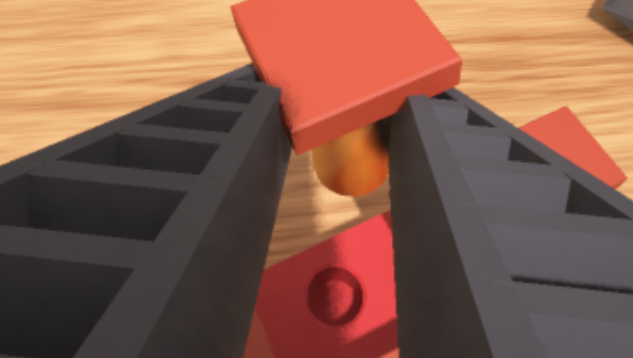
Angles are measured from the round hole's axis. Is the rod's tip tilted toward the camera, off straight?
Yes.
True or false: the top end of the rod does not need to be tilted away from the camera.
True
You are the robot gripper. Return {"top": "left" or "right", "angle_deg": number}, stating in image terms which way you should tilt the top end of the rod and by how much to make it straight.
{"top": "right", "angle_deg": 6}
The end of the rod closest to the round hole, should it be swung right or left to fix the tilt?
It should be swung left.
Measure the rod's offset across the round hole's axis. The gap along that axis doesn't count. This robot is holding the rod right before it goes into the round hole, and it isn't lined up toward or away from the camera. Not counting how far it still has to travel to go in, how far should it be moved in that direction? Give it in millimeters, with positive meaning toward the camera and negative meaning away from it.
+4.7 mm
